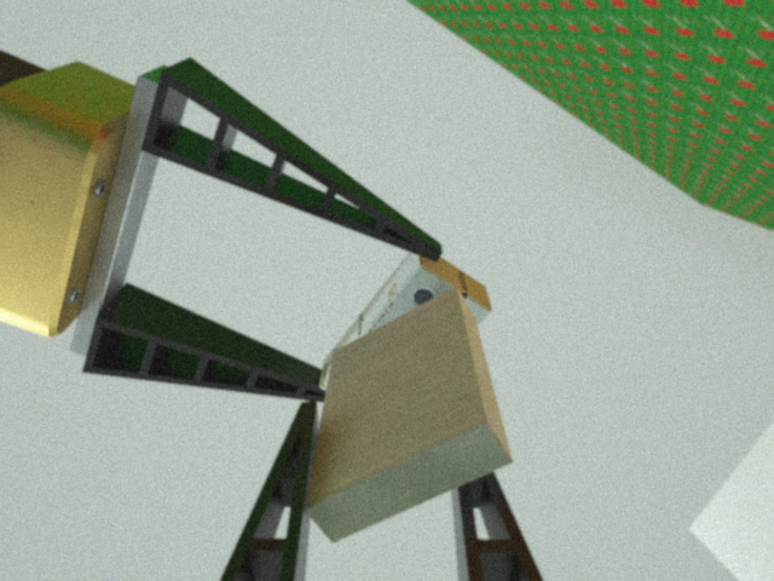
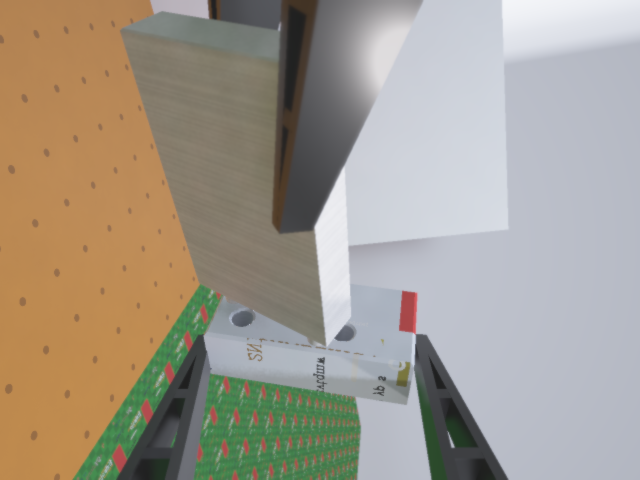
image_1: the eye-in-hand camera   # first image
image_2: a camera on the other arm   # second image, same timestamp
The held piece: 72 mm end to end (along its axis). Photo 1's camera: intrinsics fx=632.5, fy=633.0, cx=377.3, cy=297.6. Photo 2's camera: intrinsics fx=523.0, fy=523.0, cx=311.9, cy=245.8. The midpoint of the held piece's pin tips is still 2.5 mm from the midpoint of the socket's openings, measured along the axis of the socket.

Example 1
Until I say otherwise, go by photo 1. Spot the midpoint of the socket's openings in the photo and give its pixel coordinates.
(397, 330)
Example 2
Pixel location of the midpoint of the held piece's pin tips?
(402, 323)
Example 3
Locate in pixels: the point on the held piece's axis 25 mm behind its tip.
(403, 365)
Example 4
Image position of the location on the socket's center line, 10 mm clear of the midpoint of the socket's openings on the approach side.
(397, 348)
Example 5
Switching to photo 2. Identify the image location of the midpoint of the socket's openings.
(291, 324)
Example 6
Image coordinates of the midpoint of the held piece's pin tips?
(274, 317)
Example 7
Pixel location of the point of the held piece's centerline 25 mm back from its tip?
(261, 244)
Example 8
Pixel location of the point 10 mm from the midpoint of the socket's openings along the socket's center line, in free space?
(291, 296)
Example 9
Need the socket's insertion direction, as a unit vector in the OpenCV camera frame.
[0.00, 0.79, 0.62]
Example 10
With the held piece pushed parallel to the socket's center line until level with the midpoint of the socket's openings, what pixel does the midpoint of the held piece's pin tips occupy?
(275, 324)
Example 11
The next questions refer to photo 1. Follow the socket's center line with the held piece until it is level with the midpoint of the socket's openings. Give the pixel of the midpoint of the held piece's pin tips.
(402, 318)
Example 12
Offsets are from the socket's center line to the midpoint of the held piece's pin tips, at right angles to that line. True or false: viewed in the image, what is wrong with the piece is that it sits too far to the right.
True
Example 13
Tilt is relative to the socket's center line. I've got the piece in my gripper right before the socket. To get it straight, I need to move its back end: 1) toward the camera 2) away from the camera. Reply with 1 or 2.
2
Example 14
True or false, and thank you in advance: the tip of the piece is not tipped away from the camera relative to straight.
False
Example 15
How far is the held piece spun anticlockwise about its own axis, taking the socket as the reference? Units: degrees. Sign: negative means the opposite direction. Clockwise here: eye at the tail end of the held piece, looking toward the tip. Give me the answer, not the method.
-24
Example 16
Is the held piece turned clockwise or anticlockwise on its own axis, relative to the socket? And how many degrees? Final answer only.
24 degrees clockwise
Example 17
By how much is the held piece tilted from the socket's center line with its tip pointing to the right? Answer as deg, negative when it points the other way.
1
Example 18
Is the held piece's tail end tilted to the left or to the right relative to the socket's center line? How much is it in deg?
1 degree left
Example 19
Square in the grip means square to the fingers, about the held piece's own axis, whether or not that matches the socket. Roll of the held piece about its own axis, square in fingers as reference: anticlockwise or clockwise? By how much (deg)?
31 degrees anticlockwise
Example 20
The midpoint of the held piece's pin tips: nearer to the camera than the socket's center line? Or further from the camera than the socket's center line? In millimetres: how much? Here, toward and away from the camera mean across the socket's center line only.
3.9 mm nearer
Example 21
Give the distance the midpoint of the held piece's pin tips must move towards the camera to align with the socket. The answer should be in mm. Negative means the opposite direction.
-3.9
